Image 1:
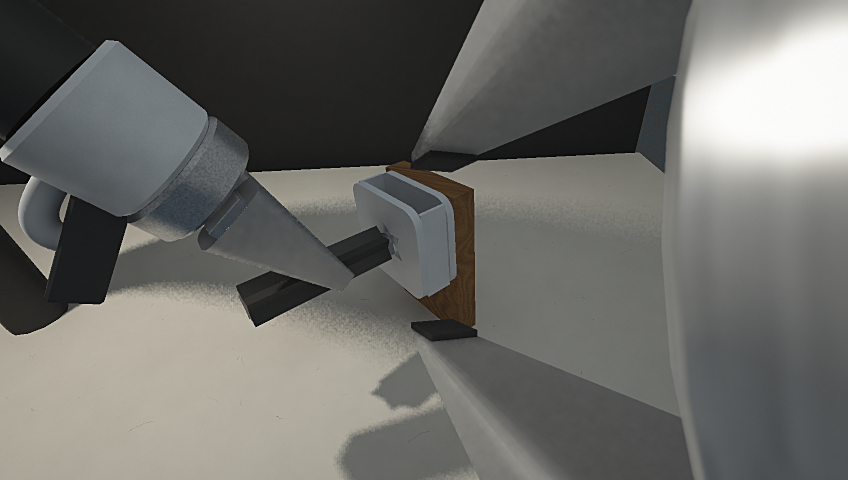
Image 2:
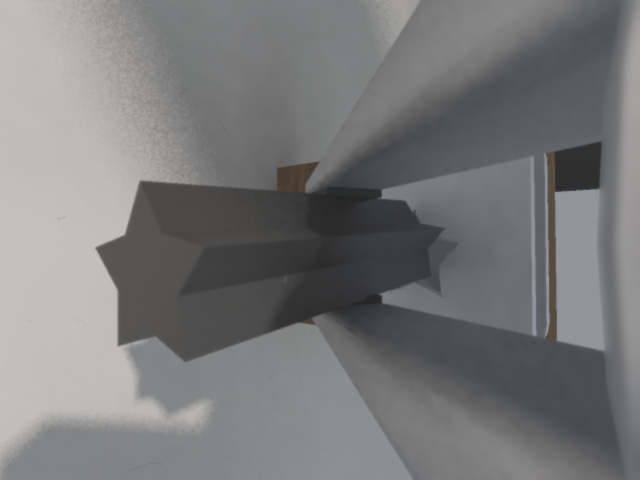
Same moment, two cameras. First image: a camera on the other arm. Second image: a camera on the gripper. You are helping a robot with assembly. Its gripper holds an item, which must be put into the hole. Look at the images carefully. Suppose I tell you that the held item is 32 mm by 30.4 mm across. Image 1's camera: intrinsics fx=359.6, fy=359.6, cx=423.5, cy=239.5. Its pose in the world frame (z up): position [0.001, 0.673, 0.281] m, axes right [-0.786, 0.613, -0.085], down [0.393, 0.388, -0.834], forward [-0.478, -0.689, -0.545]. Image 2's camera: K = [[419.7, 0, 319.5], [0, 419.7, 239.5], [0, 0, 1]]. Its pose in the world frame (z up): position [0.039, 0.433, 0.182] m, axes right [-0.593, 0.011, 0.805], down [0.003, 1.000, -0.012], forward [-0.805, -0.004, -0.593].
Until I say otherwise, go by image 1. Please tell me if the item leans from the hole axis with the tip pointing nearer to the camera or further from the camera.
Further

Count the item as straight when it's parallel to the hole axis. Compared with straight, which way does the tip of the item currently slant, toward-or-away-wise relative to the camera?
Away from the camera

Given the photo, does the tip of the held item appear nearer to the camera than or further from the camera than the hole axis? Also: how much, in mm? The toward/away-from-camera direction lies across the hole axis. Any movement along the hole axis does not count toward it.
Further, 5.9 mm
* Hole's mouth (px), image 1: [389, 242]
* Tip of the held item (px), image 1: [382, 243]
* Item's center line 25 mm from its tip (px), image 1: [357, 254]
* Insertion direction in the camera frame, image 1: [0.79, -0.39, 0.48]
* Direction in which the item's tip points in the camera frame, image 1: [0.76, -0.38, 0.53]
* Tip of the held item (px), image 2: [406, 241]
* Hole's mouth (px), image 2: [415, 256]
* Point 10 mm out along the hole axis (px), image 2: [404, 257]
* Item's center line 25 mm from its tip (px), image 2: [379, 245]
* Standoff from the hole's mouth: 4.4 mm
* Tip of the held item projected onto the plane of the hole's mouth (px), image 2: [411, 241]
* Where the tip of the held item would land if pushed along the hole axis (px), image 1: [386, 241]

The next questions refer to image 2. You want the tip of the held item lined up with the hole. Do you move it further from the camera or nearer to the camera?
Nearer
